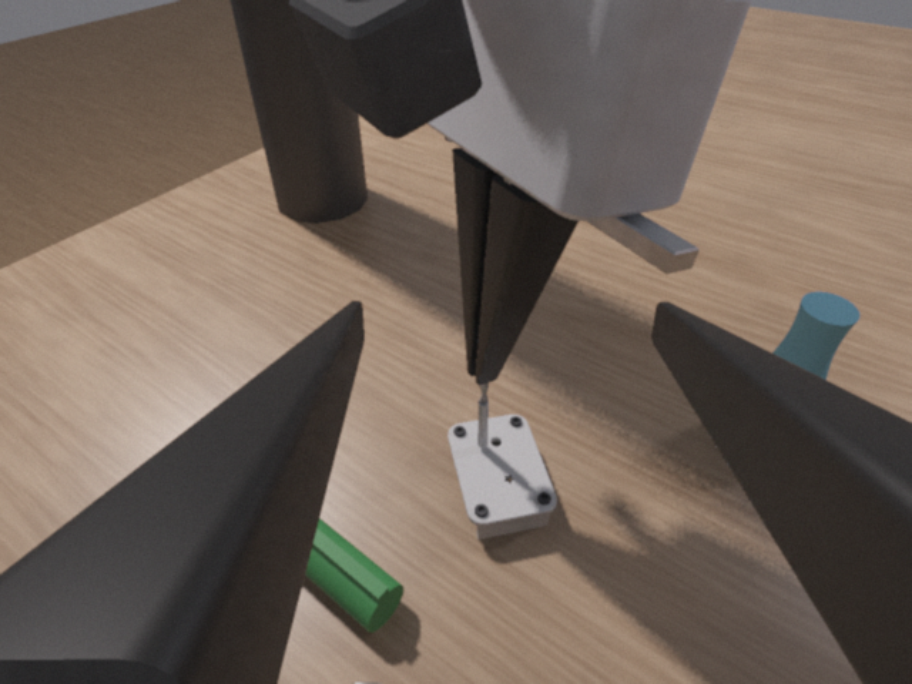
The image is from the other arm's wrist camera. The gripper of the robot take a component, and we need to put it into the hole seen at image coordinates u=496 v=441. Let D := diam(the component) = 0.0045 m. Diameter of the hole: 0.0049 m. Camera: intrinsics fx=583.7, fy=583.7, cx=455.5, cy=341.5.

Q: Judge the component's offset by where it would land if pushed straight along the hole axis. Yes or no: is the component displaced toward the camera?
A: Yes
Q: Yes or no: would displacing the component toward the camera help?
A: No
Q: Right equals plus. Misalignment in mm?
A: -6.1 mm
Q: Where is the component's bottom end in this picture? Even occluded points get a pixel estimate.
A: (482,444)
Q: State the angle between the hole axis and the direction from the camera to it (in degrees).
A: 38°
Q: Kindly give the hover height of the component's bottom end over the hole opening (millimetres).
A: 2.3 mm
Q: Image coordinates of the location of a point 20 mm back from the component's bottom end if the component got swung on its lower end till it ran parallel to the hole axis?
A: (483,415)
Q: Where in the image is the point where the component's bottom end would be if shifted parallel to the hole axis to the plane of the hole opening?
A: (482,447)
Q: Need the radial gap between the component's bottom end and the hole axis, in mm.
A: 7.3 mm
